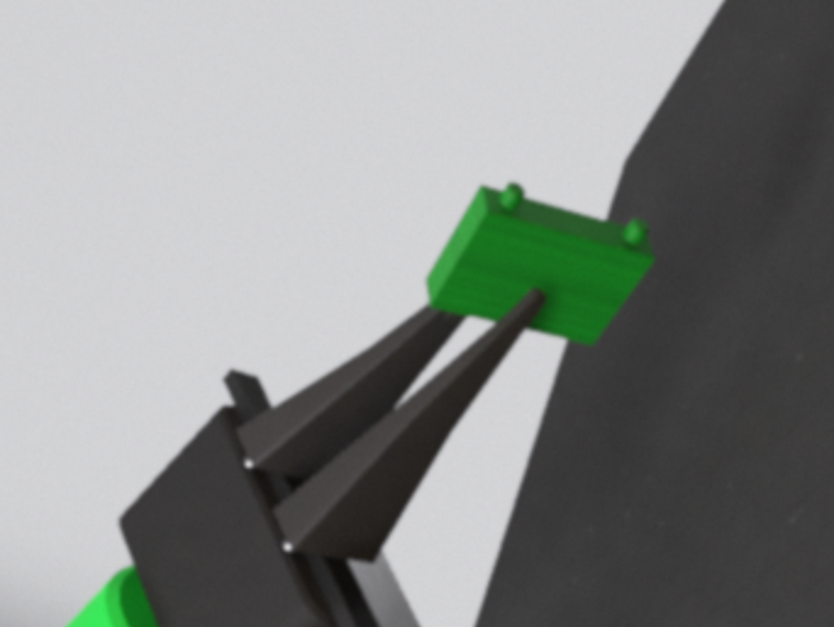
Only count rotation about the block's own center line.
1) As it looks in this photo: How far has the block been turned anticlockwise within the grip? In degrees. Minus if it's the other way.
-16.7

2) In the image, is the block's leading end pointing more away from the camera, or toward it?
Toward

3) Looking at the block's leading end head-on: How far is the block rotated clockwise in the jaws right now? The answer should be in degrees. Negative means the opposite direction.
16.7
